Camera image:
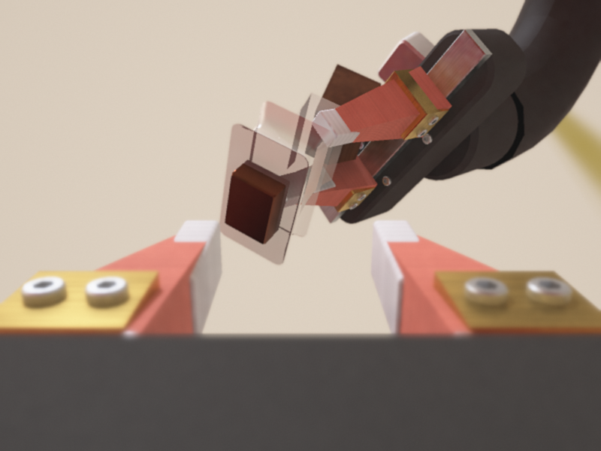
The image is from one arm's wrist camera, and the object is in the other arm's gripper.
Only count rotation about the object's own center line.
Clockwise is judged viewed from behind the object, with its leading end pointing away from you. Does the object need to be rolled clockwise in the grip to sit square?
no
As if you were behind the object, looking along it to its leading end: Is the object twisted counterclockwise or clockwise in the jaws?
clockwise
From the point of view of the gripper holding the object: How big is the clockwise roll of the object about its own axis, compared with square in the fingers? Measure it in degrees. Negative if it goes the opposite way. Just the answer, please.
18
